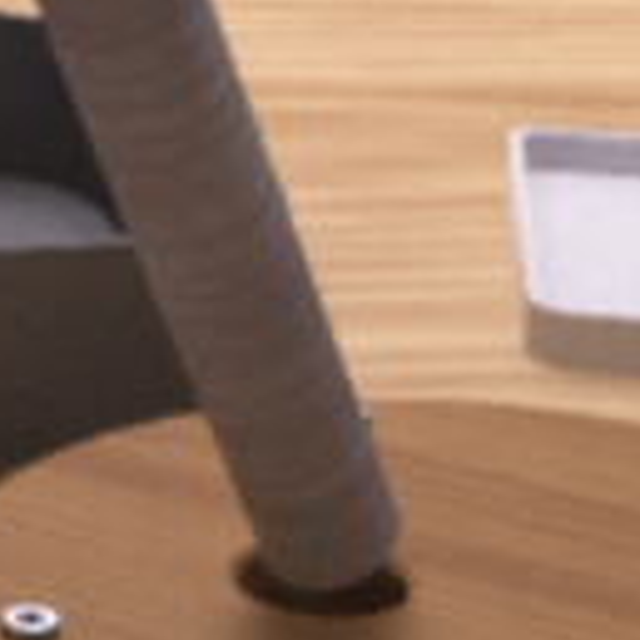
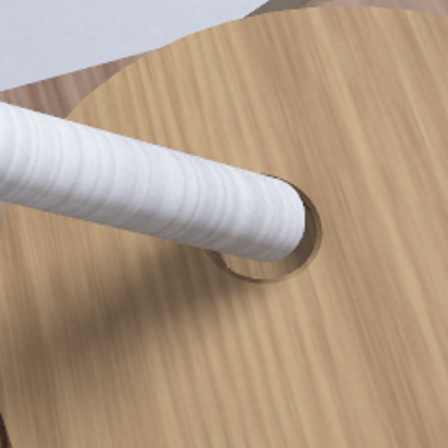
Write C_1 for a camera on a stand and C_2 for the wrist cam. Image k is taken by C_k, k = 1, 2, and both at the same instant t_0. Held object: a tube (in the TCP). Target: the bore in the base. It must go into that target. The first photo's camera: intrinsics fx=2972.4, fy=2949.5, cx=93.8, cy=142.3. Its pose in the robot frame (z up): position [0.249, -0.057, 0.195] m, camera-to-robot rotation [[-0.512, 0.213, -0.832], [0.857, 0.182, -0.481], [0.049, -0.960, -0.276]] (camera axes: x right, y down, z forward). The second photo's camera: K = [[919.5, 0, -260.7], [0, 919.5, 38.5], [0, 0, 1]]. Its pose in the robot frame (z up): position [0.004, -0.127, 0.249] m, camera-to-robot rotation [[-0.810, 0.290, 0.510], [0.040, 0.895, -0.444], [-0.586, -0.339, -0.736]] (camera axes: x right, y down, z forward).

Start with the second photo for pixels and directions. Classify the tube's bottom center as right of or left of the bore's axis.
Right
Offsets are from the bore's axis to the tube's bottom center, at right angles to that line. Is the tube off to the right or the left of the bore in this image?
The right
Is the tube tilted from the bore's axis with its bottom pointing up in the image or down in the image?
Down
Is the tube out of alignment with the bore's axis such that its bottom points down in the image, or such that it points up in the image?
Down
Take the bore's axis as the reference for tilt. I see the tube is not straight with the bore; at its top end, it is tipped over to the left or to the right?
It is tipped to the left.
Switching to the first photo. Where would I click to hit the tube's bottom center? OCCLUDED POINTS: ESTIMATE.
[331, 535]
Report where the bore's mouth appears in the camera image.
[322, 576]
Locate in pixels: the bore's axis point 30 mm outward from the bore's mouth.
[346, 268]
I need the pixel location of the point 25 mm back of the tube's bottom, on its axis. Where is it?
[257, 344]
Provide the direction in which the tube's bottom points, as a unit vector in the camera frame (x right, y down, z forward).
[0.30, 0.75, 0.59]
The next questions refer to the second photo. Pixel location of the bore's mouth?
[257, 227]
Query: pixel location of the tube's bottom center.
[265, 219]
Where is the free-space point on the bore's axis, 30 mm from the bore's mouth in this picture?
[219, 185]
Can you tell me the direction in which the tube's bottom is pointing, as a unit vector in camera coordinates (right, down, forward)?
[0.91, 0.25, 0.34]
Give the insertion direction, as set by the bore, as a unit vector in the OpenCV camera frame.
[0.59, 0.34, 0.74]
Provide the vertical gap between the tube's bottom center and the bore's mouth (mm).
3.5 mm
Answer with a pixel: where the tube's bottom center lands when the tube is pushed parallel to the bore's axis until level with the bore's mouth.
[269, 223]
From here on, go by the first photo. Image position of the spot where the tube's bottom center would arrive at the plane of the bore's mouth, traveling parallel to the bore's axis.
[328, 569]
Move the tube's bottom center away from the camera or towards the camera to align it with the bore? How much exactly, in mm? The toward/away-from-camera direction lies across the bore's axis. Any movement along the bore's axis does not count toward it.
Towards, 1.7 mm
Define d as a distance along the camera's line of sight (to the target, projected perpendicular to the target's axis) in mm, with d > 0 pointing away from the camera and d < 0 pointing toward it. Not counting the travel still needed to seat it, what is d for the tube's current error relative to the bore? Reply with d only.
1.7
